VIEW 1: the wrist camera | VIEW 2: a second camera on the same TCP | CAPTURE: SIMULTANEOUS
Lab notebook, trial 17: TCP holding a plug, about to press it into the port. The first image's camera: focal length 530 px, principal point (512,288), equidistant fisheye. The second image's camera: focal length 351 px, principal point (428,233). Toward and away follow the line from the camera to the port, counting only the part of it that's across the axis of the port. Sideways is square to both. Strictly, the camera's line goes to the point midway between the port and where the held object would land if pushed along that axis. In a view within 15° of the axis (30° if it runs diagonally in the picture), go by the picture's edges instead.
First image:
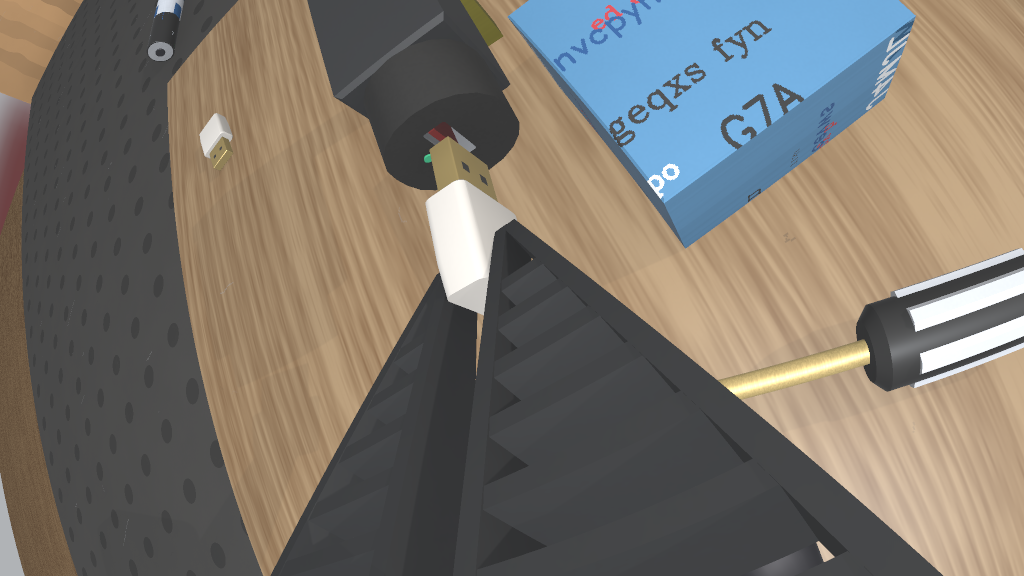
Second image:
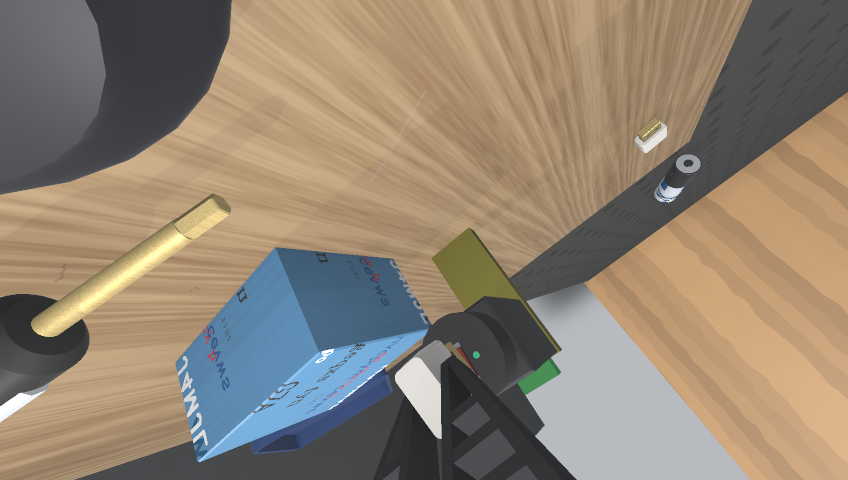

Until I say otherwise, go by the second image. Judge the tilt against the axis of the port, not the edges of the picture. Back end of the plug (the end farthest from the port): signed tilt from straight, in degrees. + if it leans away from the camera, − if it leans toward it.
-7°
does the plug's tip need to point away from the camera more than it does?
no
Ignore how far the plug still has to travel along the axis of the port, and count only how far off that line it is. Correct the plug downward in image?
Yes
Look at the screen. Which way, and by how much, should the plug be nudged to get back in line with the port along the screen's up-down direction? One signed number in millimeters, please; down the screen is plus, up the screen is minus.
+1.0 mm
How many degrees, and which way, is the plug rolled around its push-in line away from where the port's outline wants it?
5° counterclockwise.
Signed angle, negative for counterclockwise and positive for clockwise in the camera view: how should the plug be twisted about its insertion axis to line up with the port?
5°
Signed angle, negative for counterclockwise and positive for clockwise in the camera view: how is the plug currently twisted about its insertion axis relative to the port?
-5°
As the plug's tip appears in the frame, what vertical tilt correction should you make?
Tip tilted down
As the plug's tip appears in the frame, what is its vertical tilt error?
Tip tilted up
